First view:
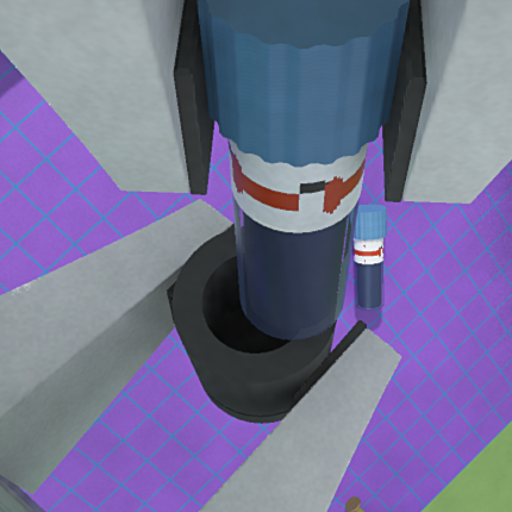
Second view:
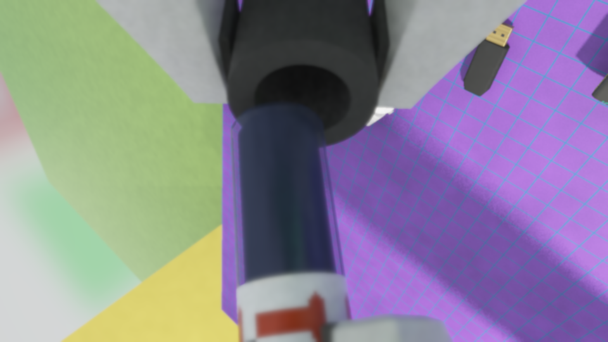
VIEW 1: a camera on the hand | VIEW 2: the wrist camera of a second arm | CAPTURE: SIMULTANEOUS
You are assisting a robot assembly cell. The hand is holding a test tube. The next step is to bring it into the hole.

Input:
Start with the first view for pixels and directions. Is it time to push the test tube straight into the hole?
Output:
No. Tilt the test tube's rear end 12.5 degrees towards the camera, pivoting on its leading end. Shift the test tube 4.8 mm left. Then slide it straight in.
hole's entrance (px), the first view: [255, 301]
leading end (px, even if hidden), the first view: [292, 297]
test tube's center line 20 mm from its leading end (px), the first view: [295, 200]
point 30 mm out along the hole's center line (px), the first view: [243, 201]
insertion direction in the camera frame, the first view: [-0.01, 0.30, 0.95]
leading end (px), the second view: [276, 125]
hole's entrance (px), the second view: [302, 102]
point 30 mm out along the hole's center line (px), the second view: [296, 310]
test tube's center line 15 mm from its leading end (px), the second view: [285, 221]
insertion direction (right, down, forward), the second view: [0.02, -0.82, 0.58]
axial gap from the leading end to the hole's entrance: 1.9 mm
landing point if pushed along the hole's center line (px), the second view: [277, 115]
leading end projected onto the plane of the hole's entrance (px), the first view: [292, 302]
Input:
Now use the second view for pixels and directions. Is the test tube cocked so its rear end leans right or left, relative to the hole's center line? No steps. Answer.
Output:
right
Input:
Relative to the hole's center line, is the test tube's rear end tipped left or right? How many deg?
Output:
7.9 degrees right
